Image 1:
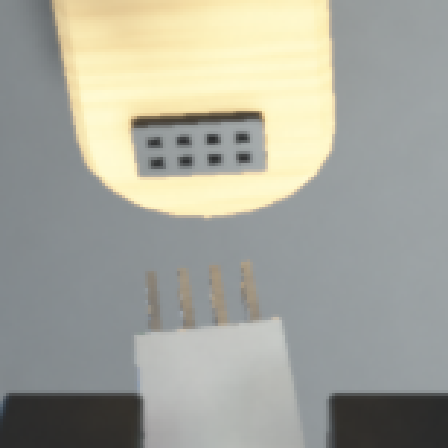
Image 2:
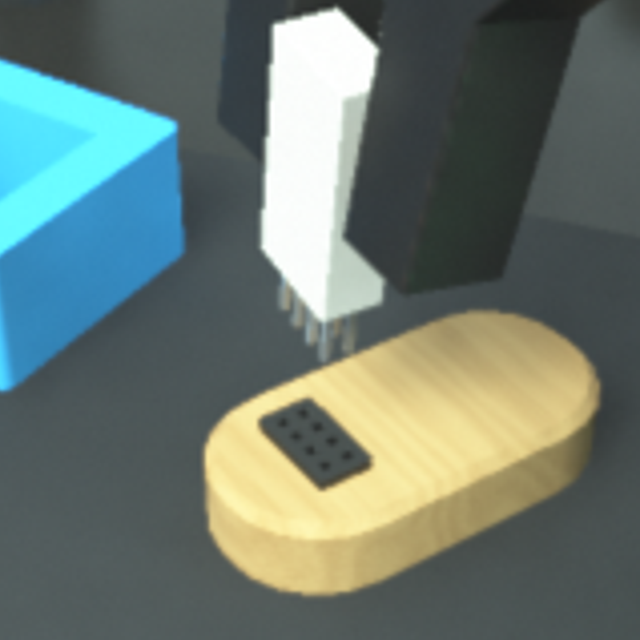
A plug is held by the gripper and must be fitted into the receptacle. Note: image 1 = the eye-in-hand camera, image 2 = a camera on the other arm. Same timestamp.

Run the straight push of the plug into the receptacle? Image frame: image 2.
Not yet. Swing the plug's back end 3.8° to the left and 5.5° further from the camera, pivoting on its leading end. Turn it 4.1° anticlockwise, as seen from its back end. Then slide it straight in.
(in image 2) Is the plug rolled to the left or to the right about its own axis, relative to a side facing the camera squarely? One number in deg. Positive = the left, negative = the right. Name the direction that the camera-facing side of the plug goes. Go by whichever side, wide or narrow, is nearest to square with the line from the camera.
-33.3
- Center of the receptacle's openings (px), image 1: [199, 150]
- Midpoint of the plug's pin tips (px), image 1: [198, 279]
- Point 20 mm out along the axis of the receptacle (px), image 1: [197, 347]
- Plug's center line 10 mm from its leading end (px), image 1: [213, 388]
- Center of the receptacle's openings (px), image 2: [315, 437]
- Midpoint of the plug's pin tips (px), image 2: [316, 328]
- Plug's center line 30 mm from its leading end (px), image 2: [339, 67]
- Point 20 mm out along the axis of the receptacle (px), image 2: [314, 275]
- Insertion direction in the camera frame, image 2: [0.03, 0.70, 0.72]
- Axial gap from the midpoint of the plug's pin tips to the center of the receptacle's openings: 13.8 mm
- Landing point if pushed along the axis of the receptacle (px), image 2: [316, 437]
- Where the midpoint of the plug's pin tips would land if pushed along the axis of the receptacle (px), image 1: [199, 149]
